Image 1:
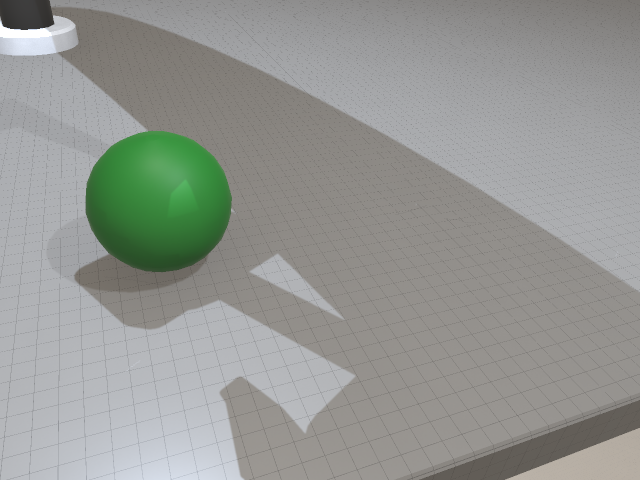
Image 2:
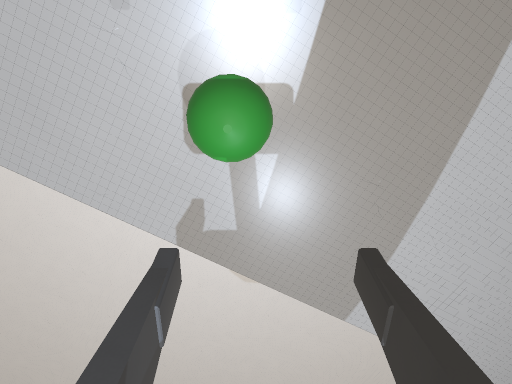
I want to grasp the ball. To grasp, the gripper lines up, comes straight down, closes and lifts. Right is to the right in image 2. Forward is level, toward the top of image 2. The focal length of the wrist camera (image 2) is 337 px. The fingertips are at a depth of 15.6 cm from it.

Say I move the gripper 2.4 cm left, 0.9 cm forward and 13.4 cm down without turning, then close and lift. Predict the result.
It slips out of the fingers as they lift.

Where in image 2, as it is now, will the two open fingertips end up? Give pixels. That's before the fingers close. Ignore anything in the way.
[180, 157] and [280, 158]
